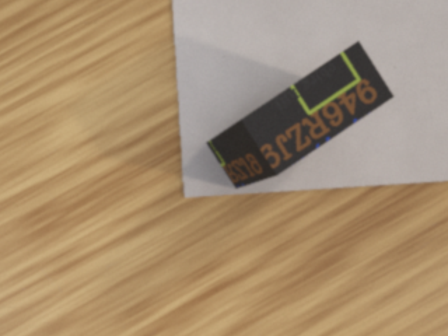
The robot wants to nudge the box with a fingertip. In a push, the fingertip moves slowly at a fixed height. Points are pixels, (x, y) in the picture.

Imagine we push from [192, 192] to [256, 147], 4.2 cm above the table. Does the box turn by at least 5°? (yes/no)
no
